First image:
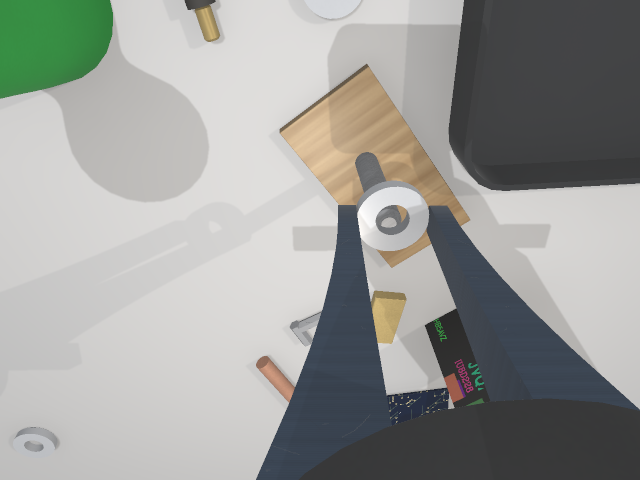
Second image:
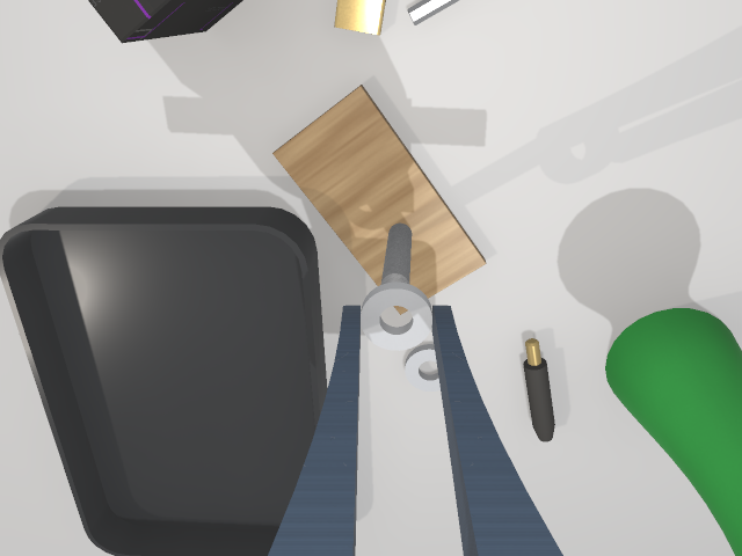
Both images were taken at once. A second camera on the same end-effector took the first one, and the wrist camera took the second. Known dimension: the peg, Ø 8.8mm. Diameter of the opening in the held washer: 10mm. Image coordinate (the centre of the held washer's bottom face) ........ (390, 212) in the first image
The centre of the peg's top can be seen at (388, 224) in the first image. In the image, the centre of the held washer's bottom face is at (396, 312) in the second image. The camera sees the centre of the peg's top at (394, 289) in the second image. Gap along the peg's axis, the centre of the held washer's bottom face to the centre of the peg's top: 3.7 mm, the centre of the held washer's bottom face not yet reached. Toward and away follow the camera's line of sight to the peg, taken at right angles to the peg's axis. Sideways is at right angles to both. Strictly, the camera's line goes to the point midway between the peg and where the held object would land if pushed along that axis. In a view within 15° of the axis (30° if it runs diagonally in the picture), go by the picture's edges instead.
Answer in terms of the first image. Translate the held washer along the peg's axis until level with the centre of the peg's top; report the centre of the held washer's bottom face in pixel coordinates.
(387, 206)
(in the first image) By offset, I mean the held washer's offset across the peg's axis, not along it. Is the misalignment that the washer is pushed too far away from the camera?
No
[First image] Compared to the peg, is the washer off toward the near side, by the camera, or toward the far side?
Toward the near side, 6.0 mm.
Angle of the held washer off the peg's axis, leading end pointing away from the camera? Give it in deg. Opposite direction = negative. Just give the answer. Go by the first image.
+2
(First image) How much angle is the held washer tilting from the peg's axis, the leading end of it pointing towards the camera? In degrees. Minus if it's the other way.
-2
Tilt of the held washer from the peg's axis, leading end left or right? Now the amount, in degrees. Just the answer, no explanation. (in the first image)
Right, 1°
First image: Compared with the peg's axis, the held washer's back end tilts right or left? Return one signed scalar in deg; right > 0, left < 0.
-1
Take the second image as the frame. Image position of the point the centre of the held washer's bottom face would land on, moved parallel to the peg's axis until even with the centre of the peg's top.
(397, 307)
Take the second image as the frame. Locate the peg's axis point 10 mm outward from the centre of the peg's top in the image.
(393, 304)
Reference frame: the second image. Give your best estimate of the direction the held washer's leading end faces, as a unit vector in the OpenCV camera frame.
[0.06, -0.45, 0.89]
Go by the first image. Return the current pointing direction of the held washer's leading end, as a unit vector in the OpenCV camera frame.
[-0.05, -0.52, 0.85]
